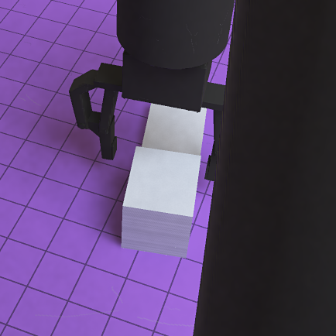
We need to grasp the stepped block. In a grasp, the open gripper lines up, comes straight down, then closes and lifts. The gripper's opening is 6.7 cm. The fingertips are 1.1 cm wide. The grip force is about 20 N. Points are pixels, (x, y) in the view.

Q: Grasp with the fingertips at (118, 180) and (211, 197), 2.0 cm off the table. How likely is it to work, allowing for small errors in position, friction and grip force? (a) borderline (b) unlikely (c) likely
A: c
